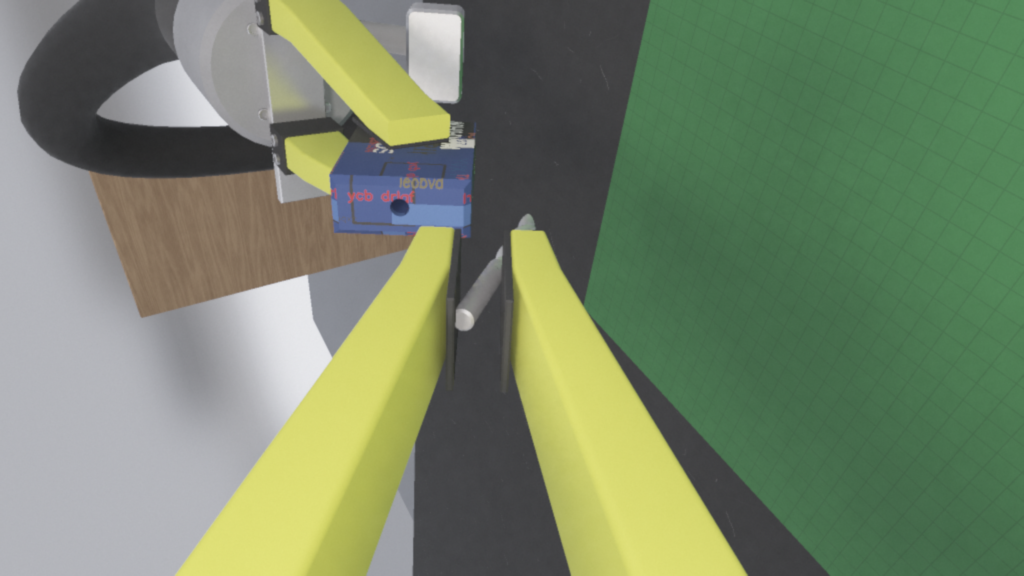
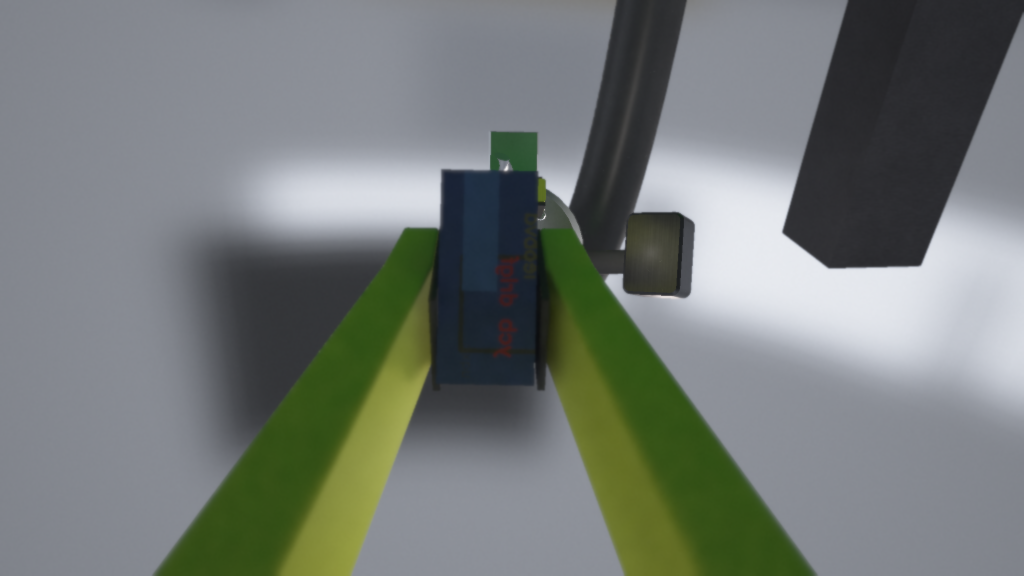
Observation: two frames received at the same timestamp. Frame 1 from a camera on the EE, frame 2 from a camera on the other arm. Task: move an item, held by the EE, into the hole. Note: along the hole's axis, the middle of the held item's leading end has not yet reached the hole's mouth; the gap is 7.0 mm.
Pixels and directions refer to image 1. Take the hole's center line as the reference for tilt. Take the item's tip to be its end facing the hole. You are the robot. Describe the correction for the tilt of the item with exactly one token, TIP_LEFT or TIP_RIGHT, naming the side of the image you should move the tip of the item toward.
TIP_LEFT

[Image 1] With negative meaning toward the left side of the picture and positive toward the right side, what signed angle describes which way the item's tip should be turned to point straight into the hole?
-15°

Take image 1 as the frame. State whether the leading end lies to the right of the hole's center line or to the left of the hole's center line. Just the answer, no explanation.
right

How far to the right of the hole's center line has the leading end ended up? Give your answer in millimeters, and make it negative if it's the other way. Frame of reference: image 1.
33

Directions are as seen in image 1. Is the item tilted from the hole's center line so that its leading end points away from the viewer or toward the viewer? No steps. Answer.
away

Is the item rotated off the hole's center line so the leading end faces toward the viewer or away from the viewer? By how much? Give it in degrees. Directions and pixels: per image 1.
away, 4°
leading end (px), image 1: (530, 221)
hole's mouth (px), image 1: (399, 207)
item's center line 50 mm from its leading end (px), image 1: (473, 304)
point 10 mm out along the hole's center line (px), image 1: (394, 223)
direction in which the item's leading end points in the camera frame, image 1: [0.23, -0.39, 0.89]
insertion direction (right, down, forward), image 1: [-0.02, -0.50, 0.86]
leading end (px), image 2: (501, 156)
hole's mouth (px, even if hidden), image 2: (496, 286)
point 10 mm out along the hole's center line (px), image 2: (497, 287)
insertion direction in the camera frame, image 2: [0.01, -0.02, -1.00]
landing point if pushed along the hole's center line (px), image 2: (501, 150)
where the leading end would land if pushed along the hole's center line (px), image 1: (528, 210)

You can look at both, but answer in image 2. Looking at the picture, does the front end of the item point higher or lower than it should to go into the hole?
higher

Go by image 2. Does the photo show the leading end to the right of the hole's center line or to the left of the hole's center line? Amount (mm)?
right, 1 mm
